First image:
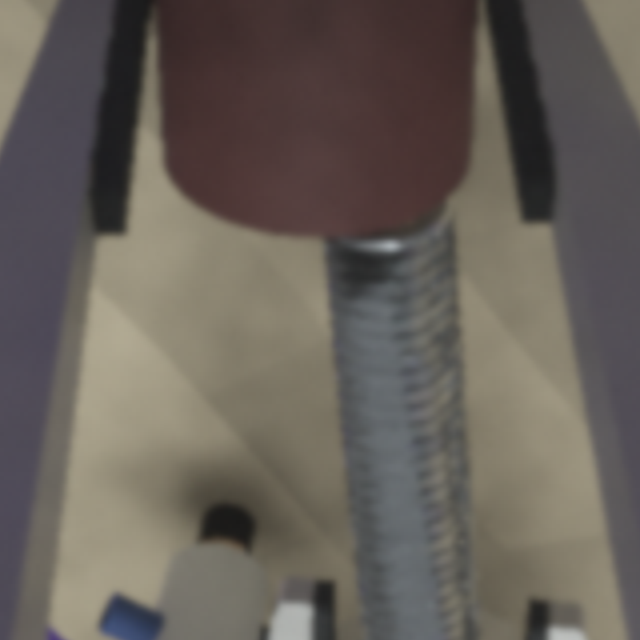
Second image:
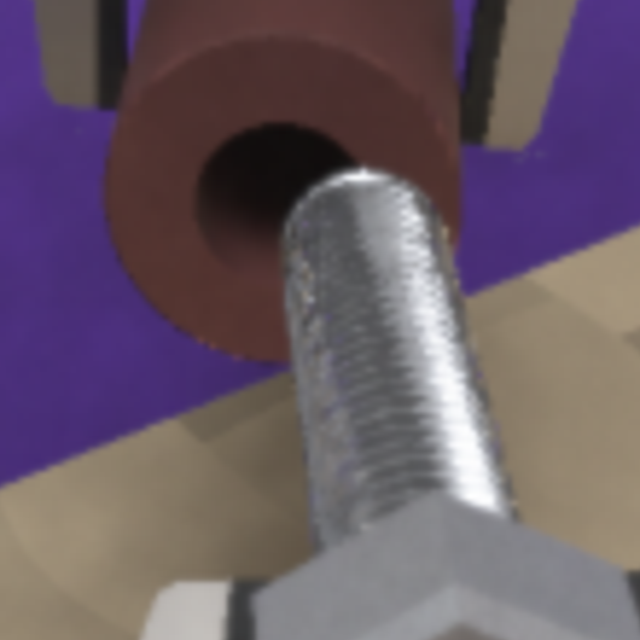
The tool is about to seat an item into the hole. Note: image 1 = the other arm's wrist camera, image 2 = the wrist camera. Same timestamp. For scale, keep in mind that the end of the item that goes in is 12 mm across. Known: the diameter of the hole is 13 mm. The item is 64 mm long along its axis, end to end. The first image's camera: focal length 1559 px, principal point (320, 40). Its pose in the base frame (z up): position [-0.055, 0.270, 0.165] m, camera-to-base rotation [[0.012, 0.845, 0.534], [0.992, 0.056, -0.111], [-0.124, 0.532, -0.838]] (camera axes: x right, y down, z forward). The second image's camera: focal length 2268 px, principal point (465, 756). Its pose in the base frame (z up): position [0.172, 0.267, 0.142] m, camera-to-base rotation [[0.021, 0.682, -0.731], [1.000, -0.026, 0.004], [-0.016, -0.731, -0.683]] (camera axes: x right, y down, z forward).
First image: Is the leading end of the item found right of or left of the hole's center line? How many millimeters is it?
right, 6 mm

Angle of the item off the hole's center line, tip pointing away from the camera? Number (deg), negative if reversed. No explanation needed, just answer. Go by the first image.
2.8

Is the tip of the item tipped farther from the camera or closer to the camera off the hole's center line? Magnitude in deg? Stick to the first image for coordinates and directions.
farther, 2.8°

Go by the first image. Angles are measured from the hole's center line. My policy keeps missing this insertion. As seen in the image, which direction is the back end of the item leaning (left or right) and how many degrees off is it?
Right, 5.0 degrees

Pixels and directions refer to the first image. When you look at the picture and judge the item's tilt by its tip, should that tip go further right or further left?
The tip should go further right.

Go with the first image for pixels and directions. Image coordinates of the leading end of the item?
(386, 205)

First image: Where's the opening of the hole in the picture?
(316, 151)

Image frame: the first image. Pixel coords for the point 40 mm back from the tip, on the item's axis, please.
(415, 559)

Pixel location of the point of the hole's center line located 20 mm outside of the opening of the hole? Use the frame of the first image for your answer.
(317, 339)

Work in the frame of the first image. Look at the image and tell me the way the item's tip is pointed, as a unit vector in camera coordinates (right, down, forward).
[-0.09, -0.90, -0.42]

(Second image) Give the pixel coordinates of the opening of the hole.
(283, 207)

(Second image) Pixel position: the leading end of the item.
(363, 247)

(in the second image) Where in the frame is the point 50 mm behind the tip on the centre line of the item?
(434, 629)

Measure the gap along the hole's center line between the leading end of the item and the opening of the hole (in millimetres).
5 mm

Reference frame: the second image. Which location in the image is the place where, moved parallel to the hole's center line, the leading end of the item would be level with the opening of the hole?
(365, 213)

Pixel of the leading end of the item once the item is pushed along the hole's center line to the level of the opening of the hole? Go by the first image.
(387, 152)
